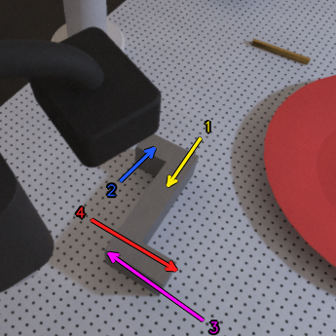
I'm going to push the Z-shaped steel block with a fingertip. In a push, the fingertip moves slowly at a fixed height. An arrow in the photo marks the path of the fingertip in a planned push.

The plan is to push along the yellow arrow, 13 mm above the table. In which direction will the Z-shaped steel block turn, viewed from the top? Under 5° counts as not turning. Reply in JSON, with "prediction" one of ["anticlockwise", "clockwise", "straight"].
{"prediction": "straight"}
